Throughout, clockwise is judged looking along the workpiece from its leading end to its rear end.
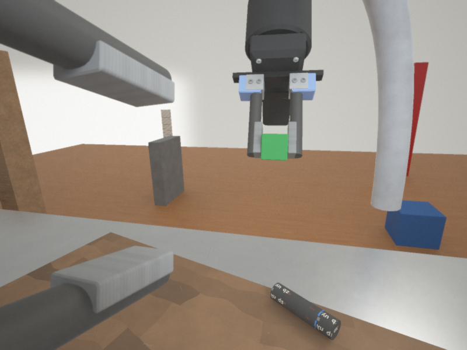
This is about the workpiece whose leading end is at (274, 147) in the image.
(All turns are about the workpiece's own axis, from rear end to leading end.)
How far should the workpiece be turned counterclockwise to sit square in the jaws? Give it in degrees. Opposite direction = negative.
+1

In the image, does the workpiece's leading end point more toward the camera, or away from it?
Toward

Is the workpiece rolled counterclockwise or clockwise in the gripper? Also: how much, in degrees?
1° clockwise
